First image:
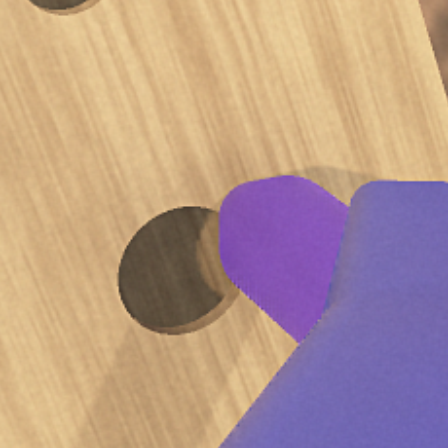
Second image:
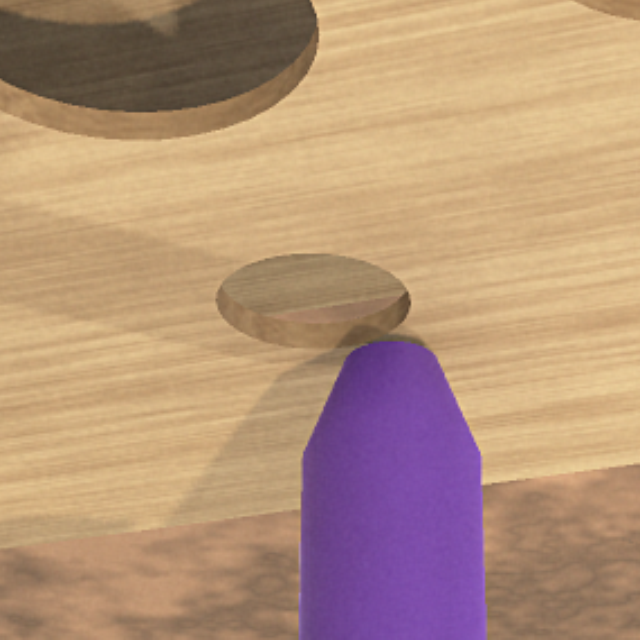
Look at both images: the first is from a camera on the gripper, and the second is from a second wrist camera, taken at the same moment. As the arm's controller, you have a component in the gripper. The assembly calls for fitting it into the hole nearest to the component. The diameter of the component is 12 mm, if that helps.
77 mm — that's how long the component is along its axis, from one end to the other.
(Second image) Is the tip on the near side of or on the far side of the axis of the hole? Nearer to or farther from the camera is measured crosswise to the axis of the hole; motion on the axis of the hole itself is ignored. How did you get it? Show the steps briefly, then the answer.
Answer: The second image: tip at [391, 363], hole at [313, 302]
The first image: tip at [250, 213], hole at [183, 271]
Let g be the gap along the axis, d the offset away from the second image's camera, and s the offset to the right in the second image
s ≈ 5.3 mm
In the second image it looks 4.0 mm out along the axis: 0.87 g + 0.49 d - 0.01 s = 4.0
In the first image it looks -8.3 mm across the axis (down is positive): -0.76 d - 0.65 s = -8.3
Solving: g = 1.1 mm, d = 6.4 mm
Final answer: far side

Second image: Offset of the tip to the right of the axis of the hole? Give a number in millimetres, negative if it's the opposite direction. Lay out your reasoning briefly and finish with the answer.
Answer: Tip at [391, 363], hole at [313, 302]
Gap along the axis ≈ 1.1 mm
Pushed straight in, it lands at [391, 349]
Its miss has a component of 78.6 px right
Scale that way ≈ 14.72 px/mm
Offset = 78.6 / 14.72 = 5.3 mm
Final answer: 5.3
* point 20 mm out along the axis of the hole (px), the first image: [264, 349]
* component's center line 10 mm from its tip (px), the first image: [292, 247]
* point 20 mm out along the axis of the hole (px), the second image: [306, 589]
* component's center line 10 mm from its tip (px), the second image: [392, 498]
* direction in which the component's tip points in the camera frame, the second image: [0.00, -0.81, 0.59]
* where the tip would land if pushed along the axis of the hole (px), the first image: [246, 209]
